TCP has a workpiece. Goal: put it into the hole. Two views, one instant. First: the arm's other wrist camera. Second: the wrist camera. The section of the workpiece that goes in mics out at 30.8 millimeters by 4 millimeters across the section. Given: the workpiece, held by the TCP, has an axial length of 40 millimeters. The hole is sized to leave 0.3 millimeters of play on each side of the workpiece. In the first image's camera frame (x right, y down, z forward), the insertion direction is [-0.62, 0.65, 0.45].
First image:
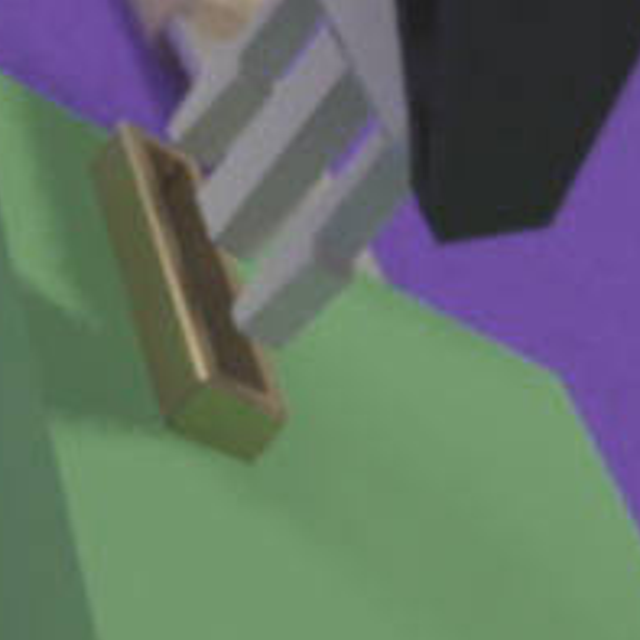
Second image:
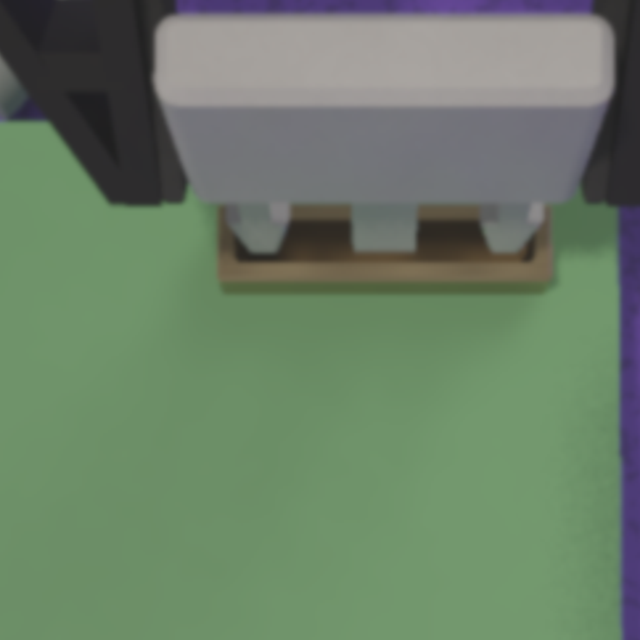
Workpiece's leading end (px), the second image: [384, 232]
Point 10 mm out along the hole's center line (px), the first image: [278, 160]
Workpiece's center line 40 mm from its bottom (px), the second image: [384, 56]
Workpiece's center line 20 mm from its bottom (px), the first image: [381, 26]
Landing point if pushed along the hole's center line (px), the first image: [201, 258]
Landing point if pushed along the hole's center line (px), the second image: [384, 241]
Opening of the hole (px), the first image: [201, 258]
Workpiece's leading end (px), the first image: [221, 233]
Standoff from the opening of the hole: 3 mm
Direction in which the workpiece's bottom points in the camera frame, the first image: [-0.62, 0.65, 0.45]

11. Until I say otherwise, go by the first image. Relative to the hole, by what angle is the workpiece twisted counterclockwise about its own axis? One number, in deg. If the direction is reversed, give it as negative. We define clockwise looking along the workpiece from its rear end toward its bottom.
0
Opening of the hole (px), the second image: [384, 241]
